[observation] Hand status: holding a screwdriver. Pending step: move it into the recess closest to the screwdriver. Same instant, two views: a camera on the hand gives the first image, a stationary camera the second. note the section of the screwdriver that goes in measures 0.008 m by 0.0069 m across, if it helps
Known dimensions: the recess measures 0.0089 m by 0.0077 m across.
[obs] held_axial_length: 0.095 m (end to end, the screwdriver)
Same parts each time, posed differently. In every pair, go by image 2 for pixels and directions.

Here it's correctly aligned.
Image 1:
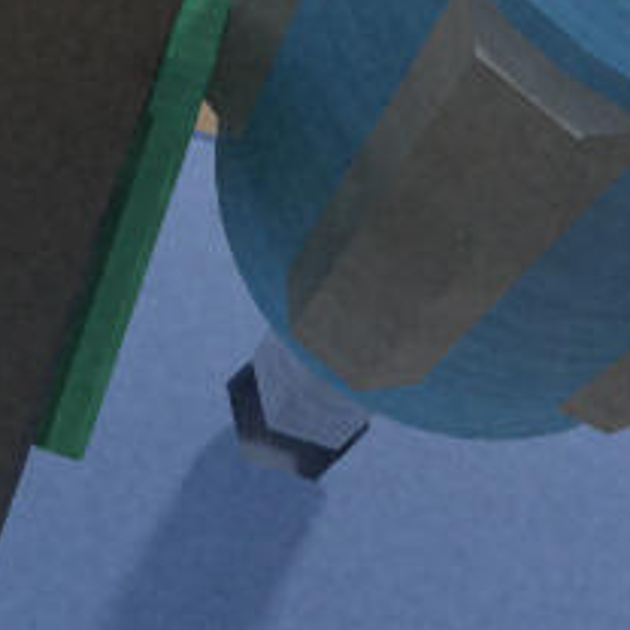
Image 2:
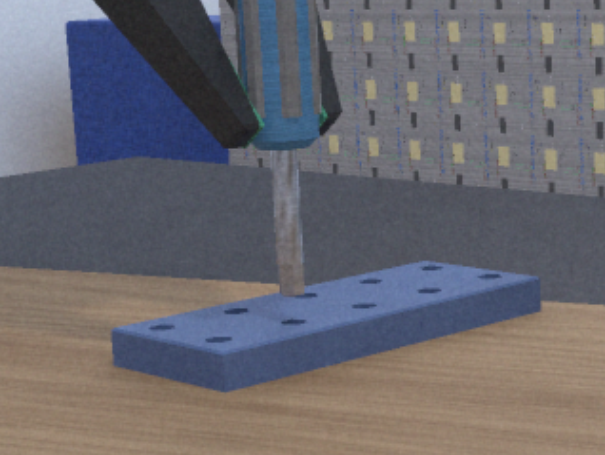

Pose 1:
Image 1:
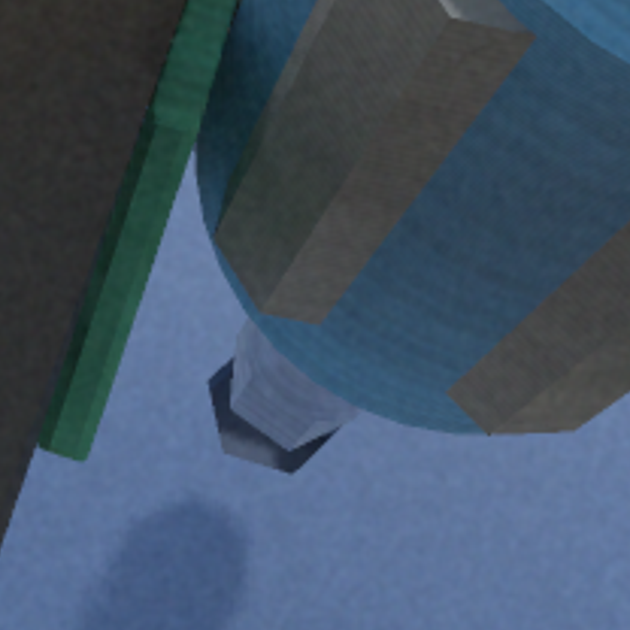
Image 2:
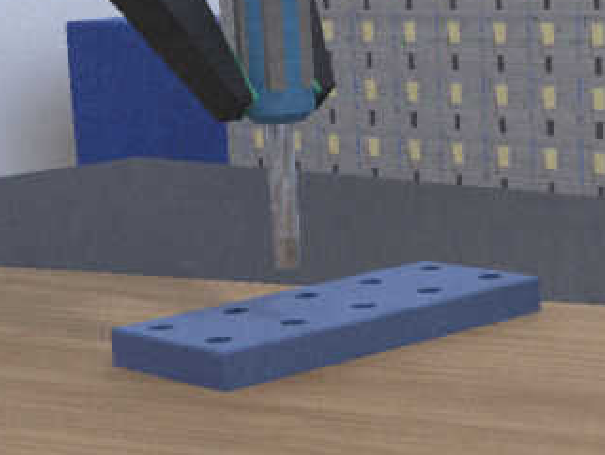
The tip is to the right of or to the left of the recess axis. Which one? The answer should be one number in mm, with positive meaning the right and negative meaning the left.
-0.7
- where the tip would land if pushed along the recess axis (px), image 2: (291, 321)

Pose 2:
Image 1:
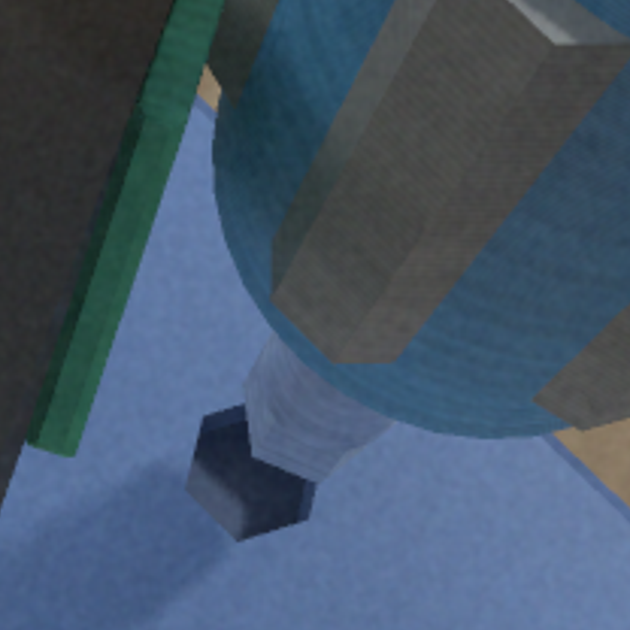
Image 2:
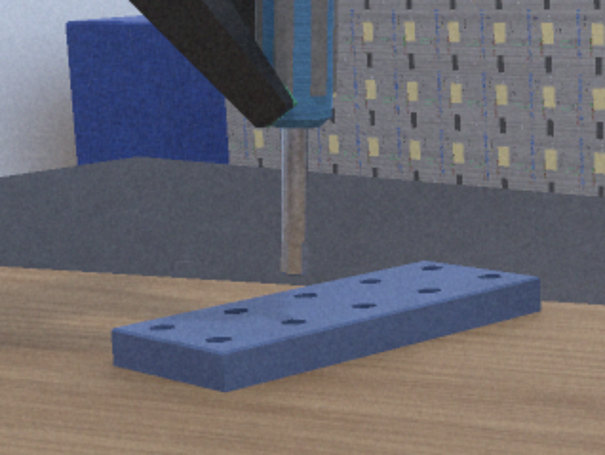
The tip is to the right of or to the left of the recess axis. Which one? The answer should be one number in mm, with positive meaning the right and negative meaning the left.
1.0
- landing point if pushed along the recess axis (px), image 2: (297, 323)

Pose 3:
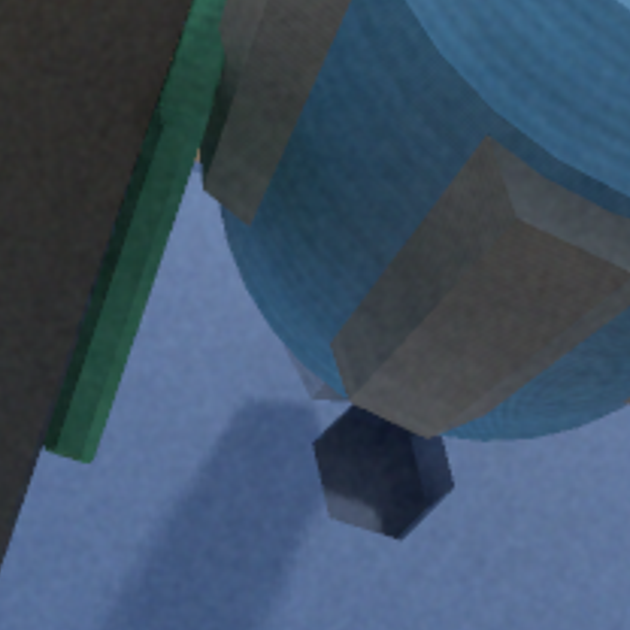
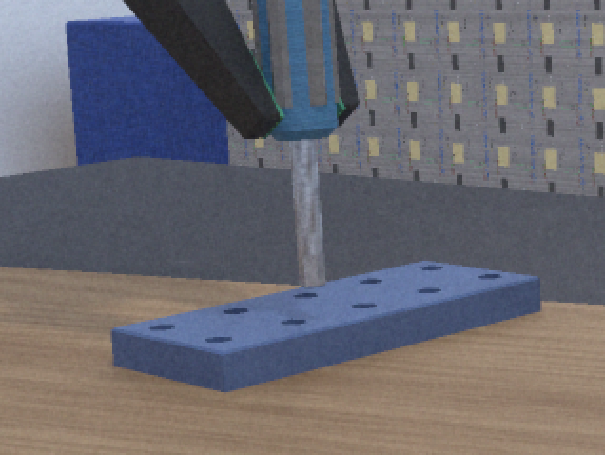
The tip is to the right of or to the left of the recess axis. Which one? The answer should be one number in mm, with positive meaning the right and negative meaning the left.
6.5
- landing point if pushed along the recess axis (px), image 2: (315, 320)

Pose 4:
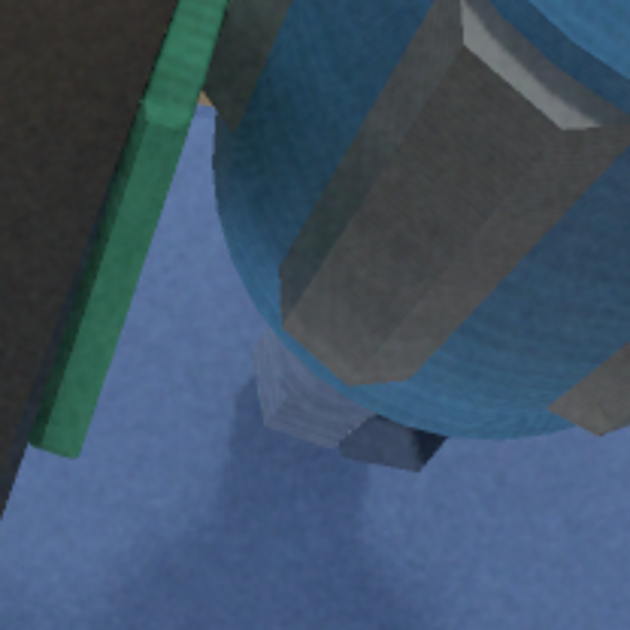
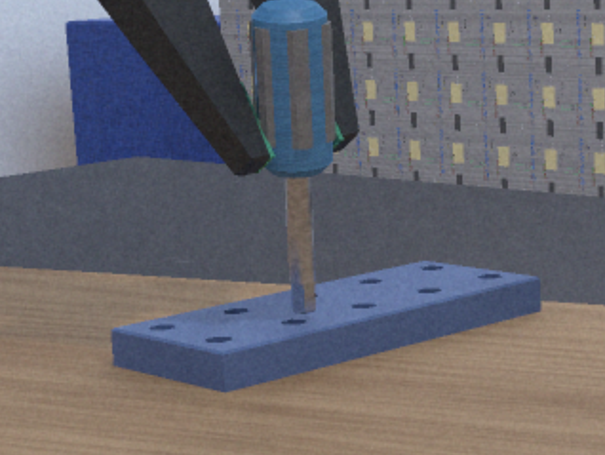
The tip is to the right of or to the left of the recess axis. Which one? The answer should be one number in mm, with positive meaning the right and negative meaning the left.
3.4
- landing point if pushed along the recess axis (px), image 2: (304, 319)

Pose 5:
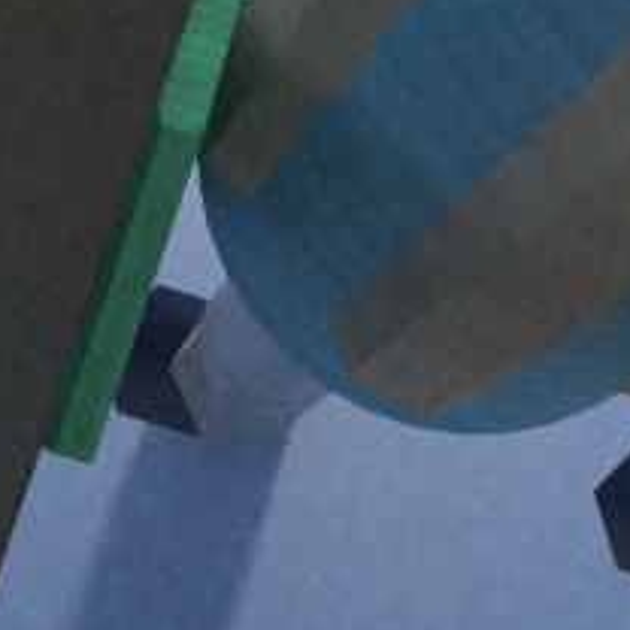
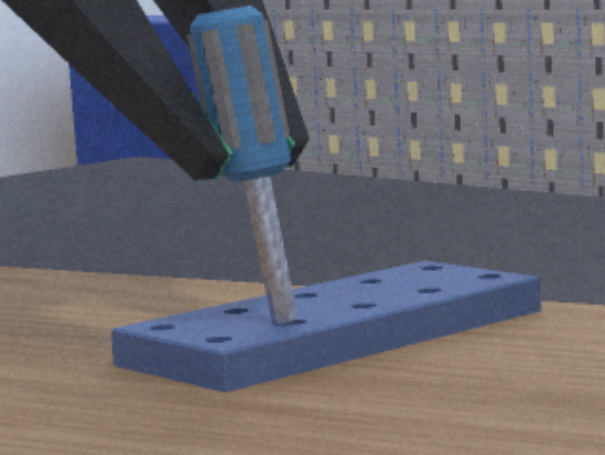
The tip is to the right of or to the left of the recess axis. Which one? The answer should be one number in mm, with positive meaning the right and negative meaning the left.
-2.7
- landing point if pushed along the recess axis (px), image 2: (285, 324)
